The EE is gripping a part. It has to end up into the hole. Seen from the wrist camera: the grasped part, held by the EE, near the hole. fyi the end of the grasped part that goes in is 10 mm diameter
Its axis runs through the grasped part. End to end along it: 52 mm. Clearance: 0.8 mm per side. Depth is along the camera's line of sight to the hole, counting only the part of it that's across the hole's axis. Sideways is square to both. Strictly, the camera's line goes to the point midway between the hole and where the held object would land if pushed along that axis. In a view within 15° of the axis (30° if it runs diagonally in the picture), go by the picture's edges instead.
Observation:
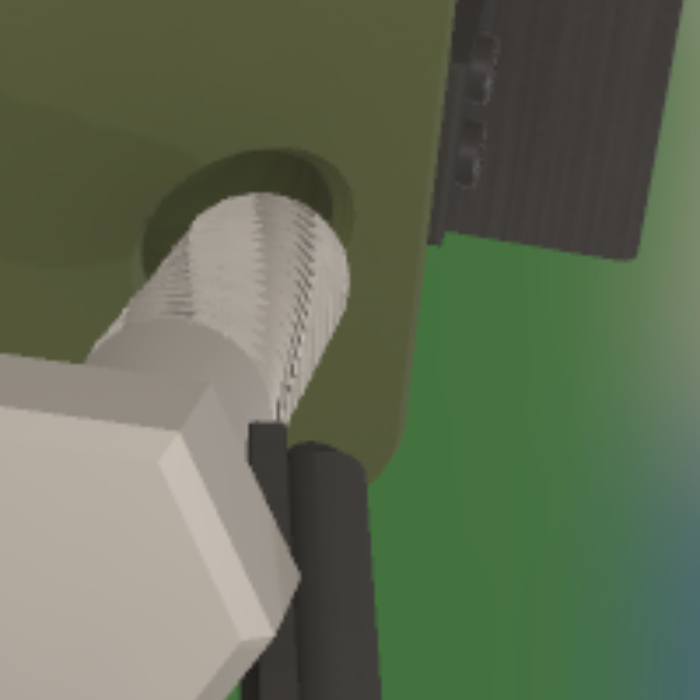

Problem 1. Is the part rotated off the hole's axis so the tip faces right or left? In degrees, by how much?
right, 15°
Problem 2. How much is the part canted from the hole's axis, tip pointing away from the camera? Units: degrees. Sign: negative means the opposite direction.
38
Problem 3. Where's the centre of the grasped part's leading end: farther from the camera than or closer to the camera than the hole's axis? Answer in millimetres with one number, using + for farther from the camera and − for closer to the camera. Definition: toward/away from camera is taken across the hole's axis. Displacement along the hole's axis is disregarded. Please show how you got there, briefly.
Tip at (263, 276), hole at (243, 242)
Gap along the axis ≈ 3.1 mm
Pushed straight in, it lands at (244, 241)
Its miss has a component of 0.6 px closer to the camera
Scale that way ≈ 12.49 px/mm
Offset = 0.6 / 12.49 = 0.0 mm
Answer: 0.0
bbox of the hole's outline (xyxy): [147, 161, 338, 321]
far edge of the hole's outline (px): (278, 303)
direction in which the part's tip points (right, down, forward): [0.19, -0.29, 0.94]
